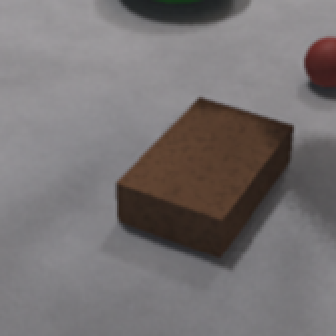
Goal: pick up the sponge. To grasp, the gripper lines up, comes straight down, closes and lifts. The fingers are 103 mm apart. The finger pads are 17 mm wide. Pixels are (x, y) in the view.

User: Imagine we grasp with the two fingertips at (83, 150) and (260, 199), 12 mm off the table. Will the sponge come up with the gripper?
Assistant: Yes
